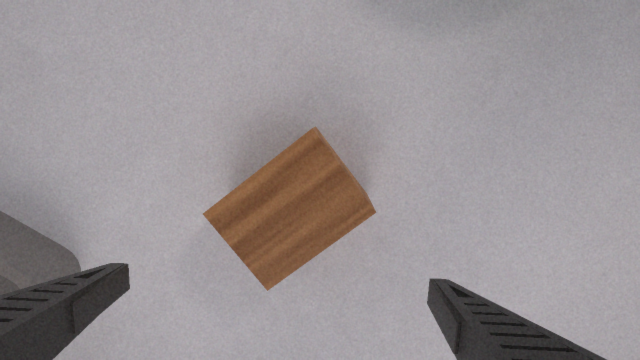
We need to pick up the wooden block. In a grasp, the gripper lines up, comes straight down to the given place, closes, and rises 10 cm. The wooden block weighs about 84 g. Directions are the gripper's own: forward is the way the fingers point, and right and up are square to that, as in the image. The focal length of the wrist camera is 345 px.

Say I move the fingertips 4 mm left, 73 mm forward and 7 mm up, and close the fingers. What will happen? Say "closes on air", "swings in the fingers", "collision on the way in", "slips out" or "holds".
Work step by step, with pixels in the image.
Open fingertips: [198, 203] and [382, 211]
Their height above the table: 21 mm
Way in: clear.
The fingers overlap it by 22 mm from their tips.
Width at the pads: 81 mm
Once gripped, the pads press on it about 15° from head-on.
Weight: about 84 g
Center of mass: [293, 202], 3 mm horizontally from the middle of where it's gripped
The pads can hold that.
Answer: holds

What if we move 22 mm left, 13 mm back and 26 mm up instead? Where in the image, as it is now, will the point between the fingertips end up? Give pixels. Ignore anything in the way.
[192, 214]

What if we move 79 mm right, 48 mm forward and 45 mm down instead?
[453, 332]
